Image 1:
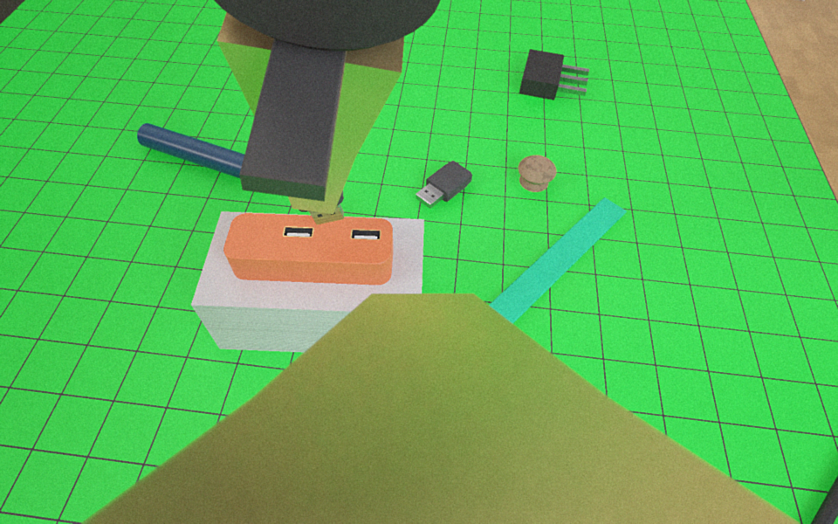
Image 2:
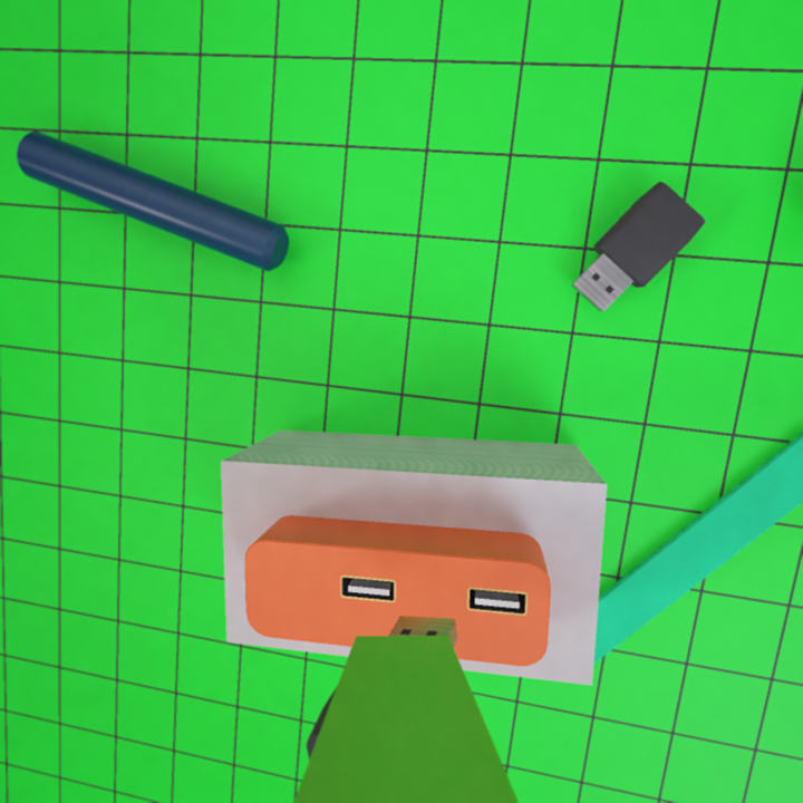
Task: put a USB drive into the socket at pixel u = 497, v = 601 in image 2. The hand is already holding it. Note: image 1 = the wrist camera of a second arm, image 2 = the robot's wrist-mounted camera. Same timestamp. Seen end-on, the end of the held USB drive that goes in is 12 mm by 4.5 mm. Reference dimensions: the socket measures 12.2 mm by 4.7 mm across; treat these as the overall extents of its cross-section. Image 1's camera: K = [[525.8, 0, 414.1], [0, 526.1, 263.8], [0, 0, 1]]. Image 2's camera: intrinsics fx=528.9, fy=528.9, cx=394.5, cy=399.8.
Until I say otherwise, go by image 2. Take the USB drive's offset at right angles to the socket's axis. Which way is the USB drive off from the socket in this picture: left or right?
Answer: left
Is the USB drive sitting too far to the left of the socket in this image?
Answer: Yes
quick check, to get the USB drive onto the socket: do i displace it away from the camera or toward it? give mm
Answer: toward the camera, 1 mm
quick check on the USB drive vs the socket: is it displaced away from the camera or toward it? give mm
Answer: away from the camera, 1 mm
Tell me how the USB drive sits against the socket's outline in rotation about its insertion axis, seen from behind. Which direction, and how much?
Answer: Counterclockwise, 10 degrees
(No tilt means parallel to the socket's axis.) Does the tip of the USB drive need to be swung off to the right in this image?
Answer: No.
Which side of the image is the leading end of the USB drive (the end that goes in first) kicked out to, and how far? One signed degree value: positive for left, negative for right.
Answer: -10°
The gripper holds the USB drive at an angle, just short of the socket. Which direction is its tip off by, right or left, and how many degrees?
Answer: Right, 10 degrees
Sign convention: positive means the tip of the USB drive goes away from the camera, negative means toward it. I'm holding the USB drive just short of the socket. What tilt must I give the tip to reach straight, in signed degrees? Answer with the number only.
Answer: 4
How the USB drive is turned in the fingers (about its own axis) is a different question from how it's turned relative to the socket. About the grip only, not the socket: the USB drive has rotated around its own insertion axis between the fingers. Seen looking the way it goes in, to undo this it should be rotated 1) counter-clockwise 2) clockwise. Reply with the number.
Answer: 2
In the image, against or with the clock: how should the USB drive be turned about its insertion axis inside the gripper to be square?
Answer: with the clock
